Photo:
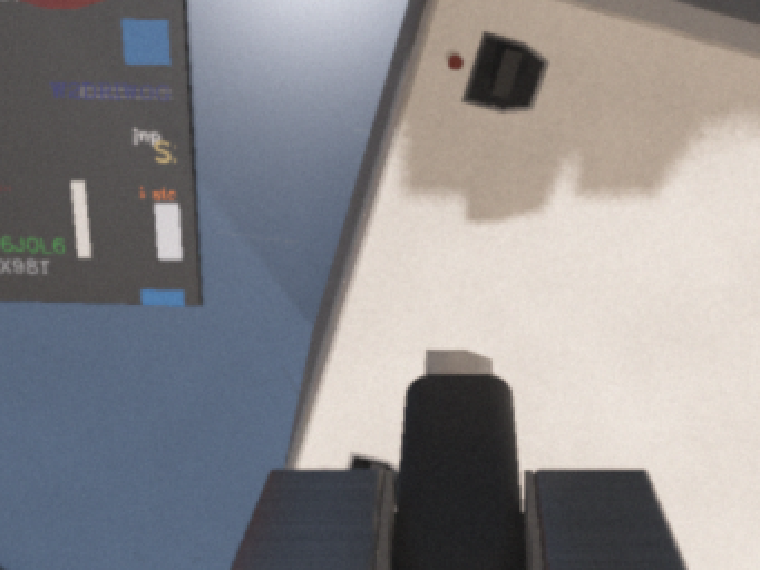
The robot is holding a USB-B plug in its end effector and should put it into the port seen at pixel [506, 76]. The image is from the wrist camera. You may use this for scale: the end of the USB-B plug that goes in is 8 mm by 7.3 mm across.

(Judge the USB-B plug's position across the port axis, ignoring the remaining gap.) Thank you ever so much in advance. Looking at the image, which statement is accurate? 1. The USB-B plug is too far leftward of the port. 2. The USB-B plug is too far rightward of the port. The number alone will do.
1
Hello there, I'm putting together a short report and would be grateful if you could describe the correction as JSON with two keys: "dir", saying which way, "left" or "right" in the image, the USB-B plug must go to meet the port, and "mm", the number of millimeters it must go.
{"dir": "right", "mm": 6.8}
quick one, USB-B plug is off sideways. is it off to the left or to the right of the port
to the left
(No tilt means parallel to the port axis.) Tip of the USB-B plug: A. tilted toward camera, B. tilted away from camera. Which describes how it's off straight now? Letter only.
B
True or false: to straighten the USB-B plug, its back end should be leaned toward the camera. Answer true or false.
false
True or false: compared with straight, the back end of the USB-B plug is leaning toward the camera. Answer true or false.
true
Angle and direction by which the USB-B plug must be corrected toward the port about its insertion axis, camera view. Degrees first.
16° clockwise
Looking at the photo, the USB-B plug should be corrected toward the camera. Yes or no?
Yes
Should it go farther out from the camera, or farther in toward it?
Farther in toward the camera, 23.7 mm.
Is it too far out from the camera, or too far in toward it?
Too far out from the camera, 23.7 mm.
